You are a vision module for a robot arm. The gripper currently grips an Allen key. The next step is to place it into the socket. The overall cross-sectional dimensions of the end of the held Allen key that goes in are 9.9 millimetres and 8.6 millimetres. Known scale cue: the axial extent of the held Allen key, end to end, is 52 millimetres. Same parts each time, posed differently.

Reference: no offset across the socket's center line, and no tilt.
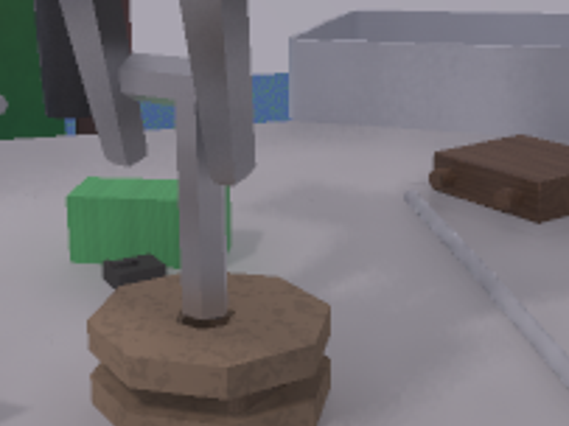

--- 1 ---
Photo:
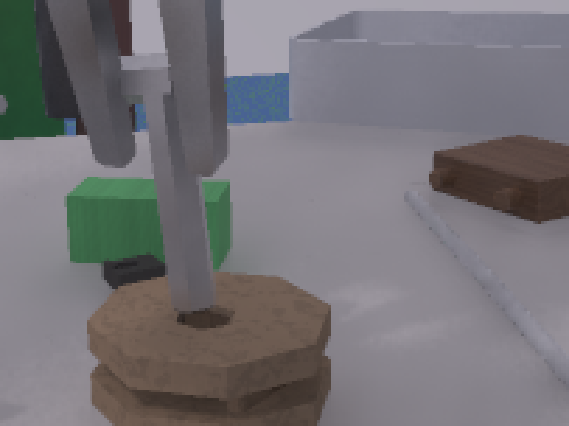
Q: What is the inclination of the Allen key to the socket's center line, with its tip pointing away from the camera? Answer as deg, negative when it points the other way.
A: -5.4
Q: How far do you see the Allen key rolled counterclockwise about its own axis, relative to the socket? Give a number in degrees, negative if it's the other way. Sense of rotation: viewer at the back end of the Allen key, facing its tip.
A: 0.7
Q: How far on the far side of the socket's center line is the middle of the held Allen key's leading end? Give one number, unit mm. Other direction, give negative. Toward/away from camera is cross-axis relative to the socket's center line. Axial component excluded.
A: 1
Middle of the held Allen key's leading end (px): (195, 307)
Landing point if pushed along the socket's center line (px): (195, 314)

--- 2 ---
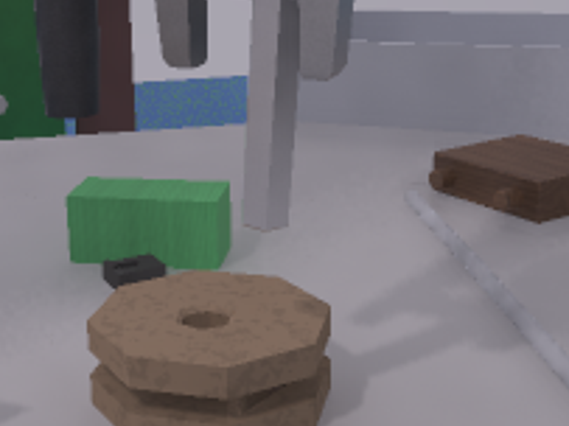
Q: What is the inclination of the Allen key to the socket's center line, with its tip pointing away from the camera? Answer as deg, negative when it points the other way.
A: 5.6
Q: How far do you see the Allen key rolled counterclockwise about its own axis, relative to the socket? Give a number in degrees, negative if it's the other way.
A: 7.8
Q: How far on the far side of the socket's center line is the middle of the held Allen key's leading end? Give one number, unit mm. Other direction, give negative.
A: -8
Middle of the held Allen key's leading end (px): (264, 222)
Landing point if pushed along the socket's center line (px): (265, 332)

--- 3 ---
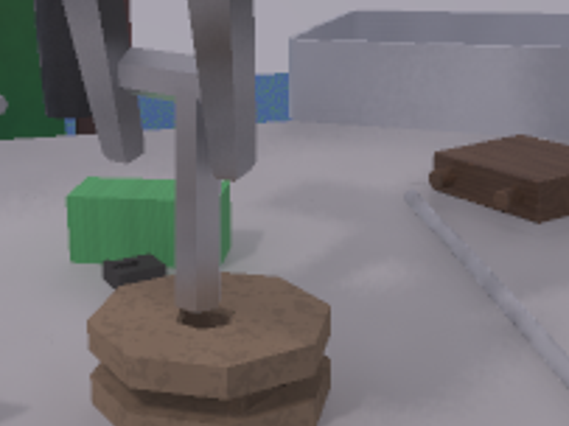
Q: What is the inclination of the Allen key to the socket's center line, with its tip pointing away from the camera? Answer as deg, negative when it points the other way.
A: 1.6
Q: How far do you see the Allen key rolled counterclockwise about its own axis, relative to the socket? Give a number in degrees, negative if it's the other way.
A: 2.7
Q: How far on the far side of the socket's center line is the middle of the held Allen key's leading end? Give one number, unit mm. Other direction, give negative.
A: 3
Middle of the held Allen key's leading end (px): (197, 305)
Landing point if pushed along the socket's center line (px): (198, 310)

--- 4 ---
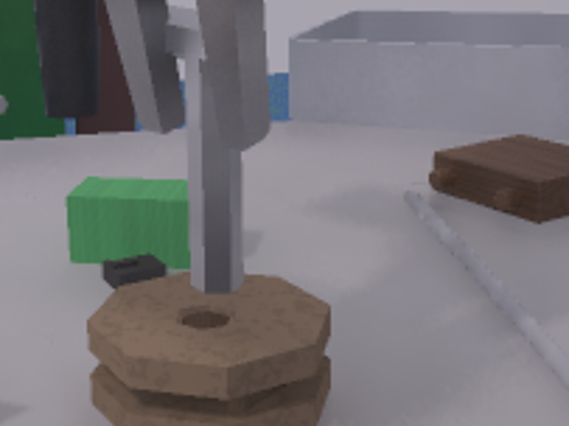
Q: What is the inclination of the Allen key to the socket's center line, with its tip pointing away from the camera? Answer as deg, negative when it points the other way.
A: 0.5
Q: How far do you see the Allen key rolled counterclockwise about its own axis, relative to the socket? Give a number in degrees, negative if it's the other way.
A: -19.5
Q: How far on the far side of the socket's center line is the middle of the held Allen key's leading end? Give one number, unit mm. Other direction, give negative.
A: -12
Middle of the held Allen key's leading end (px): (217, 287)
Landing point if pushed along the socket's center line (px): (218, 340)
